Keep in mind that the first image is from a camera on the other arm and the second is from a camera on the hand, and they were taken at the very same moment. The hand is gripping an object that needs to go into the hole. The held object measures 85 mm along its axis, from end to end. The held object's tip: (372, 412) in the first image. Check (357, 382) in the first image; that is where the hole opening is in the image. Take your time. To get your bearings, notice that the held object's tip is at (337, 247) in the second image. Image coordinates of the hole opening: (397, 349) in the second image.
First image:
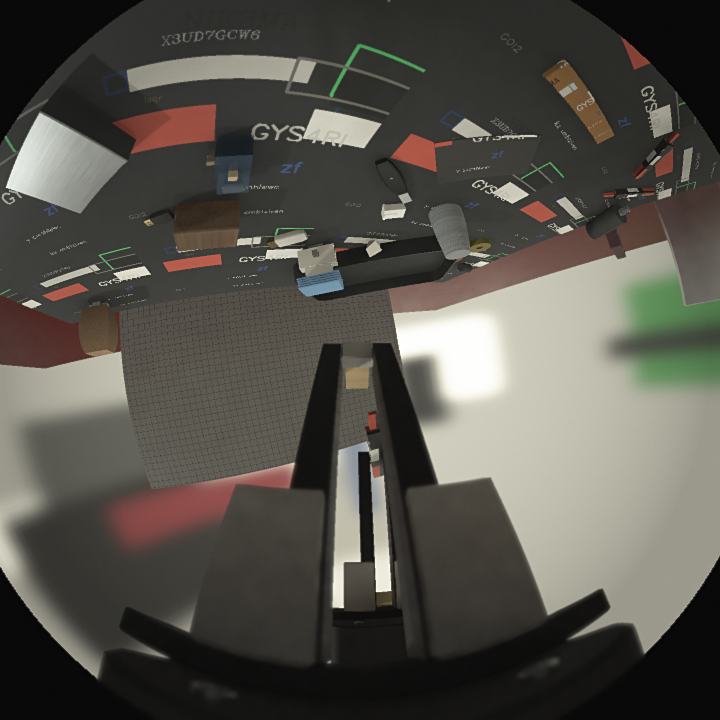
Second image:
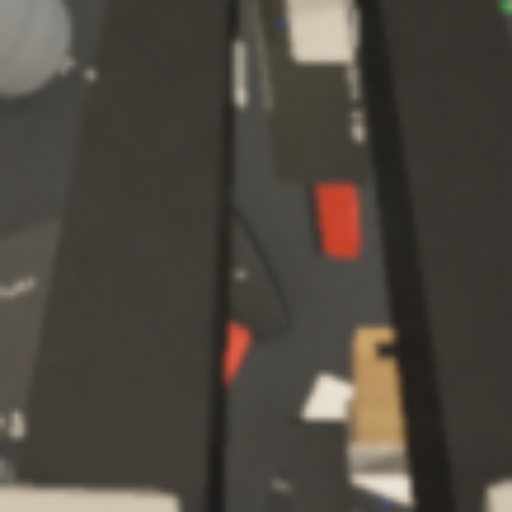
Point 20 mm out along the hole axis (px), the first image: (356, 403)
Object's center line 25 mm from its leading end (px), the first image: (374, 435)
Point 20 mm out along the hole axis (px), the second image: (404, 253)
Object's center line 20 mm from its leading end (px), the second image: (324, 143)
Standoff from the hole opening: 25.1 mm
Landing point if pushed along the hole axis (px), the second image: (333, 370)
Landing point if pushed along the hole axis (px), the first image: (374, 387)
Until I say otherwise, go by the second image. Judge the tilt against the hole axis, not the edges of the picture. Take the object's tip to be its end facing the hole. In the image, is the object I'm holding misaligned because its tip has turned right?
Yes
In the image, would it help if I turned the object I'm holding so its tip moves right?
No
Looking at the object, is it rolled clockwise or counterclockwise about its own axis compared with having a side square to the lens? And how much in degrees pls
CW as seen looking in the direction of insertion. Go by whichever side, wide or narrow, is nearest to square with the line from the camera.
Hard to tell from this view: probably between 23.0 degrees clockwise and 17.0 degrees counterclockwise. A closer look or another angle would help.
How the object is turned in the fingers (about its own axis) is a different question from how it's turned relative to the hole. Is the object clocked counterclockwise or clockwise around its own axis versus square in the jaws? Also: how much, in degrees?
Hard to tell from this view: somewhere between 32.0 degrees clockwise and 2.0 degrees clockwise. A closer look or another angle would help.
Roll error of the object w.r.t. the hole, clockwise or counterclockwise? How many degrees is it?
Unclear from this view: somewhere between 31.0 degrees clockwise and 1.0 degrees clockwise. A closer look or another angle would help.
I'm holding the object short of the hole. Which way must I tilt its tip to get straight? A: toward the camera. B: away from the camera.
A
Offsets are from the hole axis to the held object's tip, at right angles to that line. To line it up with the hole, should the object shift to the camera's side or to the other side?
the other side
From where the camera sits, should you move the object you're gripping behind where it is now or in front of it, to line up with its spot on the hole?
Behind
